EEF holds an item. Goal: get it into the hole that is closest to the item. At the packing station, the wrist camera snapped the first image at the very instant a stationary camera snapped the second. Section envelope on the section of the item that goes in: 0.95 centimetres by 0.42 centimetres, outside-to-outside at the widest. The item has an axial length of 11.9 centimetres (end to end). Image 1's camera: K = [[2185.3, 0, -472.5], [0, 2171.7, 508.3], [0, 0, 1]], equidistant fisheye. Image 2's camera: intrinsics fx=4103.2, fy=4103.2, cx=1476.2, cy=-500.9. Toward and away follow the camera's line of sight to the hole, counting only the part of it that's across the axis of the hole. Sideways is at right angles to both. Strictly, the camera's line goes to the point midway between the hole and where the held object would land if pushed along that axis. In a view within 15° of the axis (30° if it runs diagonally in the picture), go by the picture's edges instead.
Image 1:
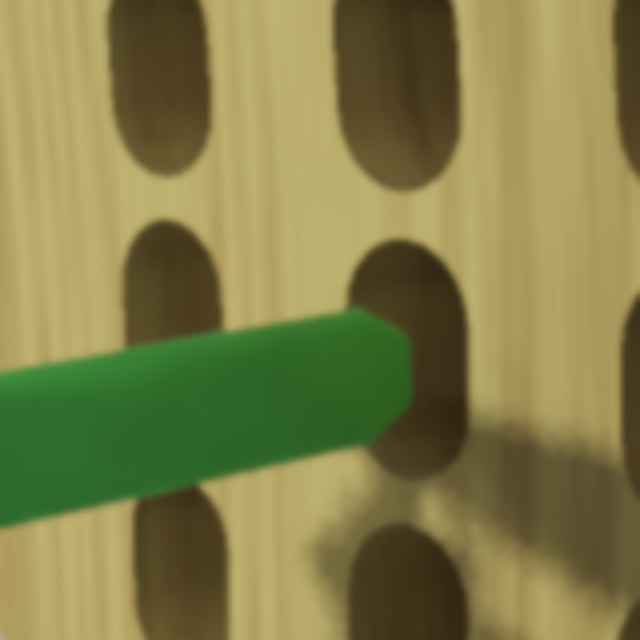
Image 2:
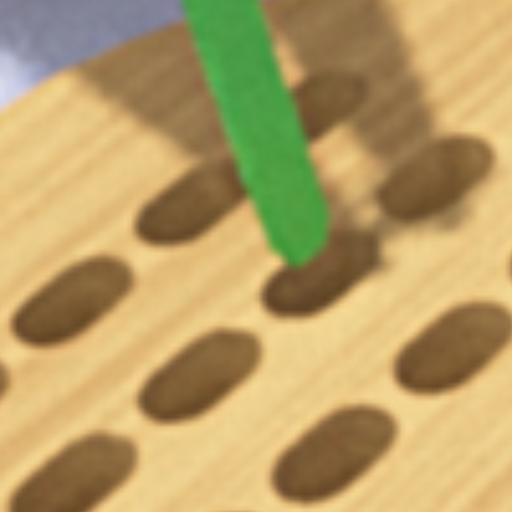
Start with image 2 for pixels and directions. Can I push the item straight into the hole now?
Yes. It's lined up and straight, so slide it straight in.

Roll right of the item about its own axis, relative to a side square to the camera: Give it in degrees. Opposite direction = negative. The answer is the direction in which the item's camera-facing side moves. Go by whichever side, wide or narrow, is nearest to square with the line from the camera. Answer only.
+29
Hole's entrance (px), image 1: (406, 360)
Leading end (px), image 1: (397, 369)
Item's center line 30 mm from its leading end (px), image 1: (67, 437)
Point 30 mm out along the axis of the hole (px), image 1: (83, 425)
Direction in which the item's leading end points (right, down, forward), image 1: [0.90, -0.17, 0.40]
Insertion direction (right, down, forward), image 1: [0.90, -0.17, 0.40]
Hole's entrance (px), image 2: (321, 273)
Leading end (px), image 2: (306, 252)
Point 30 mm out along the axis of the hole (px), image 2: (264, 107)
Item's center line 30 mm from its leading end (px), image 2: (248, 84)
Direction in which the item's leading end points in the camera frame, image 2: [0.08, 0.81, 0.58]
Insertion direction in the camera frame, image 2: [0.08, 0.81, 0.58]
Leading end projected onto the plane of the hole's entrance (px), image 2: (311, 268)
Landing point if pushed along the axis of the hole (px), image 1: (425, 363)

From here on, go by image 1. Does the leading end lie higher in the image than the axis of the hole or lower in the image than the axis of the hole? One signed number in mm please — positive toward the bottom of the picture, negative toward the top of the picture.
+0.5

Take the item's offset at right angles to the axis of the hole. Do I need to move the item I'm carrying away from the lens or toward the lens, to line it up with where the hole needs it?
I need to move it away from the lens.
